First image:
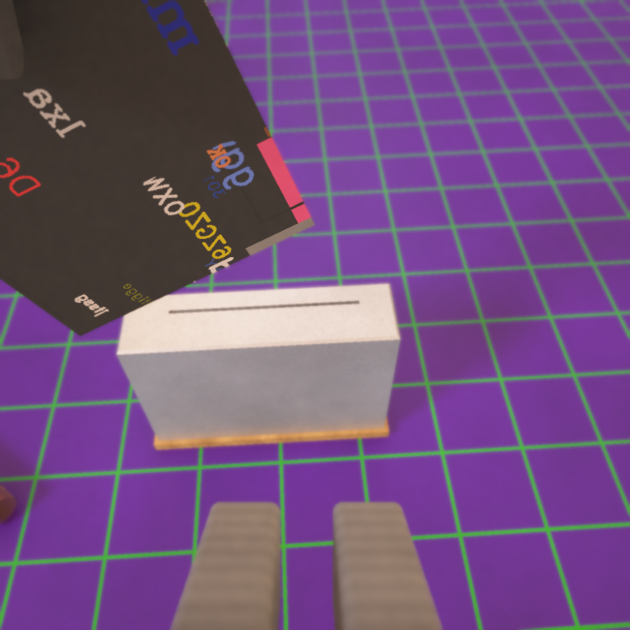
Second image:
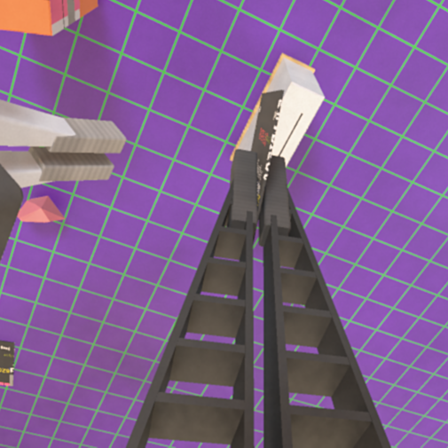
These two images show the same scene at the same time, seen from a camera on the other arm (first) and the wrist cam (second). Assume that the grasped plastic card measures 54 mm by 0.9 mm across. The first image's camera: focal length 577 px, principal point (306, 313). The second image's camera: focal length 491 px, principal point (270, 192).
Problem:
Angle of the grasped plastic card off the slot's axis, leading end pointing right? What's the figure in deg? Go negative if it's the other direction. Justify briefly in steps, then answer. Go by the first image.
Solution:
Leading end at (195, 280)
50 mm back along its center line: (20, 83)
If it were straight, that would be at (132, 37)
The difference has a component of 118.7 px left
At about 7.62 px/mm, that's 118.7 / 7.62 = 15.6 mm
Its tail end leans asin(15.6 / 50) = 18° that way, so its leading end points right
Final answer: +18
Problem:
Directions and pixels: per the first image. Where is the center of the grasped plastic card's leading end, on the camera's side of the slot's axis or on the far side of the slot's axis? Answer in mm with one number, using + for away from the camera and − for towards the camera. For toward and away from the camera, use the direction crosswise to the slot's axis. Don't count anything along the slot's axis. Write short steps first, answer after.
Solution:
The first image: leading end at (195, 280), slot at (264, 307)
The second image: leading end at (251, 149), slot at (279, 154)
Let g be the gap along the axis, d the offset away from the first image's camera, and s the offset to the right in the first image
s ≈ -15.0 mm
In the first image it looks 7.0 mm out along the axis: 0.64 g + 0.77 d + 0.06 s = 7.0
In the second image it looks -12.8 mm across the axis (right is positive): 0.89 d - 0.46 s = -12.8
Solving: g = 39.0 mm, d = -22.1 mm
Final answer: -22.1
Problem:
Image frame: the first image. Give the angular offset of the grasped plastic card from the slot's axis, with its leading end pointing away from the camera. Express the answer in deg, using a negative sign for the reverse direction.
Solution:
+4
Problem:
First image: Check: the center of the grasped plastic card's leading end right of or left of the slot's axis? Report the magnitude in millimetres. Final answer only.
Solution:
left, 15.0 mm
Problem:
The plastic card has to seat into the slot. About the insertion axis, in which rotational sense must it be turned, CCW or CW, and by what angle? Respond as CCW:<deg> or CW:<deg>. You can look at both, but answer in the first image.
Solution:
CW:14
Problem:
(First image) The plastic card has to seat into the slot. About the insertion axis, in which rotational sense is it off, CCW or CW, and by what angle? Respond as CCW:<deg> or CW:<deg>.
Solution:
CCW:14
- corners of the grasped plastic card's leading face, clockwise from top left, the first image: (86, 330), (307, 225), (308, 228), (86, 334)
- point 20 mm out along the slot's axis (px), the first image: (258, 258)
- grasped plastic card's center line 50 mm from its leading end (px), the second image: (258, 163)
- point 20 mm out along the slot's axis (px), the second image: (282, 169)
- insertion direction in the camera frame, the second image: [-0.06, -0.49, 0.87]
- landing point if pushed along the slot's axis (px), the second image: (249, 120)
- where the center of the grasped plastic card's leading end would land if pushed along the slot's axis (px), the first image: (221, 382)
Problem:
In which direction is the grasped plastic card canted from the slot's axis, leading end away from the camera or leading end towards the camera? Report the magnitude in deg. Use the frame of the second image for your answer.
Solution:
away, 18 deg
